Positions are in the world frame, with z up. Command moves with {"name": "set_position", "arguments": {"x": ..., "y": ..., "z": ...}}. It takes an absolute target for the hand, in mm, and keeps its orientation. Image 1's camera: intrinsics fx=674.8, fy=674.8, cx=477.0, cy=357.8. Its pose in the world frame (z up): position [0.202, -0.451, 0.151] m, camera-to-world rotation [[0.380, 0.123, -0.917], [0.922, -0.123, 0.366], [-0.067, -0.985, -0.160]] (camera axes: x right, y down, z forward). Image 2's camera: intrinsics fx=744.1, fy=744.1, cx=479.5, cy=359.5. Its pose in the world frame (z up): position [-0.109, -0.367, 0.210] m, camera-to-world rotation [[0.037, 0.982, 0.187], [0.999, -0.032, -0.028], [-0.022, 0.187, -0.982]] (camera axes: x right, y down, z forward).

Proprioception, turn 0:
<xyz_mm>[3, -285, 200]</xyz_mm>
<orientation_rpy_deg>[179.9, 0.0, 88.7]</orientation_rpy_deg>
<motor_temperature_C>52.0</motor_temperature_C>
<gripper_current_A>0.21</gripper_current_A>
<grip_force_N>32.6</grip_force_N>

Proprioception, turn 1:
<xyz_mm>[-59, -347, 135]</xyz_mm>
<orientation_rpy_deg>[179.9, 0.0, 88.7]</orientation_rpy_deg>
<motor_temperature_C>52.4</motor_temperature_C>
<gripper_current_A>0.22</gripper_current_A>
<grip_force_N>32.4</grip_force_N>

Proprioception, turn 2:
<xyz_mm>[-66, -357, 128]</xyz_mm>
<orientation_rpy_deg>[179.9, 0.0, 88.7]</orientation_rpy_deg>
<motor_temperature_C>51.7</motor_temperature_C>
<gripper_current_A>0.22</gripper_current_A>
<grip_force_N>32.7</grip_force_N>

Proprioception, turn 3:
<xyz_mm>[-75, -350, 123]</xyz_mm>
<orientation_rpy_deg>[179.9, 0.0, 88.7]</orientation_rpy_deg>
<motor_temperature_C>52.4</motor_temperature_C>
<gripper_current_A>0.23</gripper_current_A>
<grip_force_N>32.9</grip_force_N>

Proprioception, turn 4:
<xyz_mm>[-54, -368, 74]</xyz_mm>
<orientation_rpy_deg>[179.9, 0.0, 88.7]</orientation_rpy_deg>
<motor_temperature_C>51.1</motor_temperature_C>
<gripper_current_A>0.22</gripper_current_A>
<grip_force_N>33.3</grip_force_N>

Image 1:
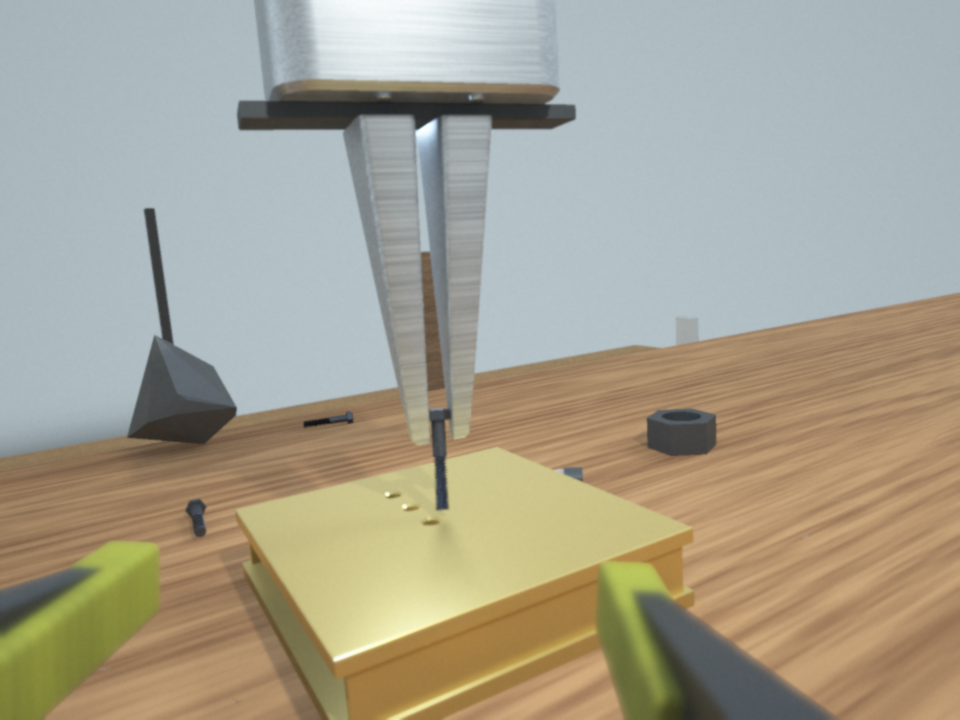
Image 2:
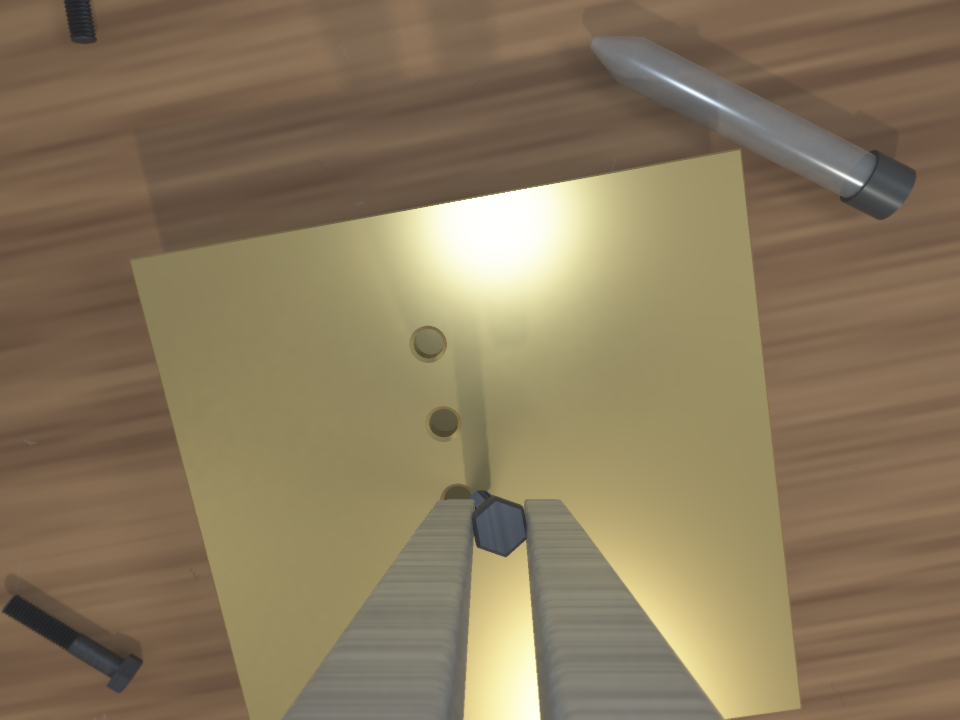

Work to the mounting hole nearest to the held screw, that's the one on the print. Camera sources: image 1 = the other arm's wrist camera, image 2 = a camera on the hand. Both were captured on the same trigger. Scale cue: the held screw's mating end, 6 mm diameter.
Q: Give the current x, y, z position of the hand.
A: [-54, -368, 74]
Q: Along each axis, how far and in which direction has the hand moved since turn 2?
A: [12, -11, -54]
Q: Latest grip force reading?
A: 33.3 N
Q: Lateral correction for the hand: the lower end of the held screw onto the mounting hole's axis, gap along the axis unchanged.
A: {"name": "set_position", "arguments": {"x": -53, "y": -374, "z": 74}}
